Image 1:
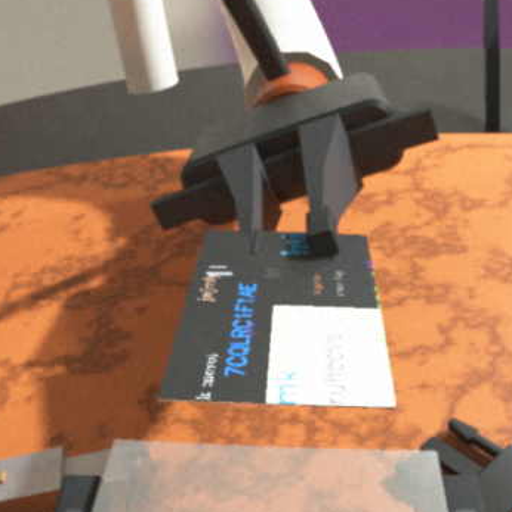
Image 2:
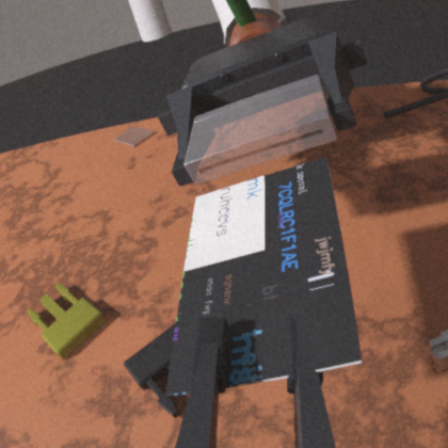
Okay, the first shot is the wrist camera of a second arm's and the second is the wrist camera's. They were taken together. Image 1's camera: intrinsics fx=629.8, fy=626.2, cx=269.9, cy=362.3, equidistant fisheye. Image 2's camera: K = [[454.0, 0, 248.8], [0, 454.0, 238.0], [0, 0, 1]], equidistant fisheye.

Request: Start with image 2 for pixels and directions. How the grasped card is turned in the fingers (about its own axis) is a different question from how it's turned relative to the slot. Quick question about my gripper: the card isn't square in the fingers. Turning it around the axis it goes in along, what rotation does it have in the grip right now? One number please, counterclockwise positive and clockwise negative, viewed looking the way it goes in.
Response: 22°

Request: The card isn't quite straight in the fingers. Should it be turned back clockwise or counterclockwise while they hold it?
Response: It should be turned back clockwise, 22 degrees.
